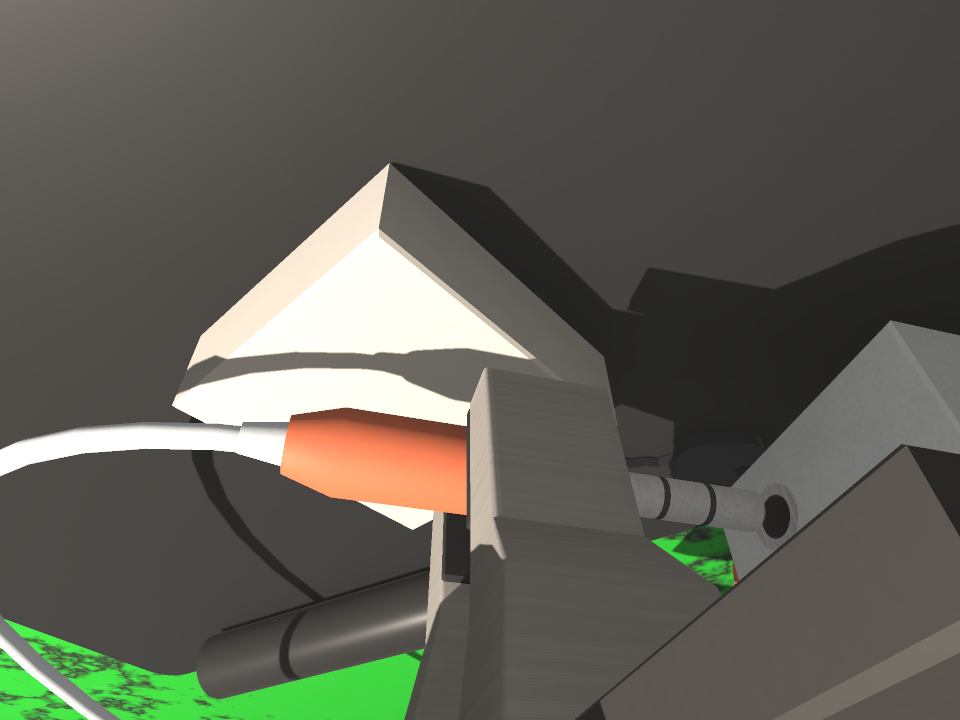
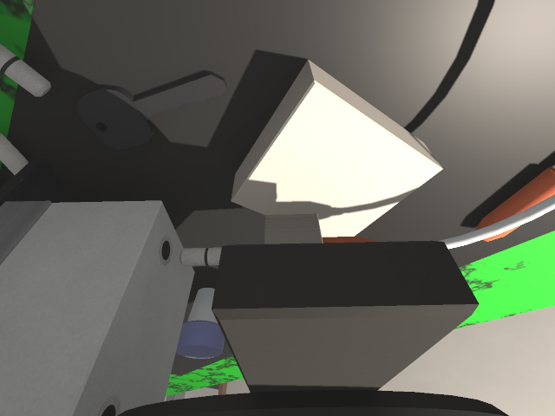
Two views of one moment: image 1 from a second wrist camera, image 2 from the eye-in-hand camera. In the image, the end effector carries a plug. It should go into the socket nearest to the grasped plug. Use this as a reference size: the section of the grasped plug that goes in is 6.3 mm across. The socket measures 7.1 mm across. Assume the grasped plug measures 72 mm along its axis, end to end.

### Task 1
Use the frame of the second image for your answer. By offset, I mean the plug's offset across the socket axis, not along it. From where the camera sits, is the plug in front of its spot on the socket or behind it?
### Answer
behind
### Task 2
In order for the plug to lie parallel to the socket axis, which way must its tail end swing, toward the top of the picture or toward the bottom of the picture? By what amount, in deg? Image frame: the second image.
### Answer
0°
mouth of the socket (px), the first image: (775, 516)
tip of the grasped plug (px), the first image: (756, 512)
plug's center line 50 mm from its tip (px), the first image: (444, 467)
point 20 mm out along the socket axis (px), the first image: (662, 500)
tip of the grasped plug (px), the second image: (181, 257)
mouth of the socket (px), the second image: (166, 250)
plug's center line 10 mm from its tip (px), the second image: (209, 256)
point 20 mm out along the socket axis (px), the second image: (221, 249)
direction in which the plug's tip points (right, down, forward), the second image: [-1.00, 0.02, 0.01]
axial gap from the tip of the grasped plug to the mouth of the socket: 5.4 mm
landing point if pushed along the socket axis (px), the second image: (167, 257)
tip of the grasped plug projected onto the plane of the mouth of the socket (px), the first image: (787, 516)
